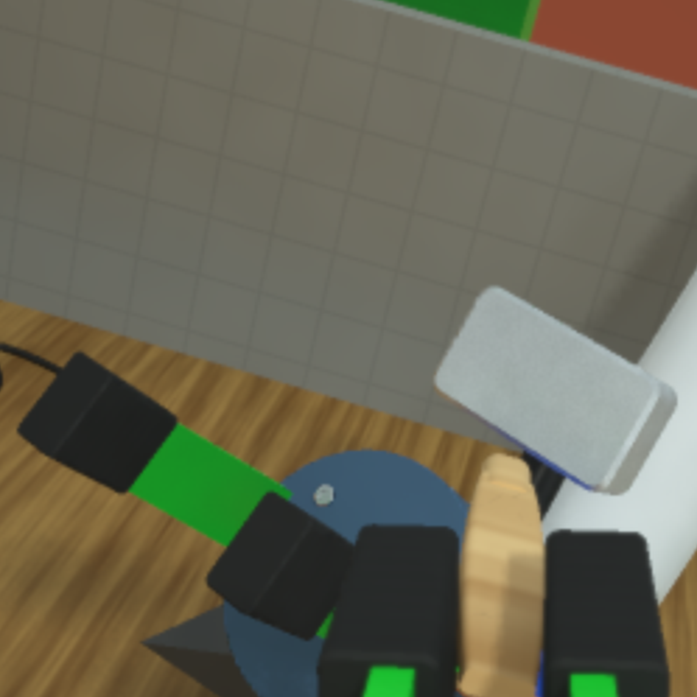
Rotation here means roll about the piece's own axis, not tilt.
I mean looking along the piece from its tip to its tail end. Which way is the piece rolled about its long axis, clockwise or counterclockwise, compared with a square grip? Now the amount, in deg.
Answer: Counterclockwise, 15 degrees
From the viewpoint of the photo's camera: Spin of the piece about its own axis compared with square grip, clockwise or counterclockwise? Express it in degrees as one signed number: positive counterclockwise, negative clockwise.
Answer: -15
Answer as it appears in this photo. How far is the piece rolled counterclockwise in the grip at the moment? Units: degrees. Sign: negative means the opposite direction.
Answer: -15
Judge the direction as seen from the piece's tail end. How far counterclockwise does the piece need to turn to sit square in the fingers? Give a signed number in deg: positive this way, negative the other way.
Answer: +15
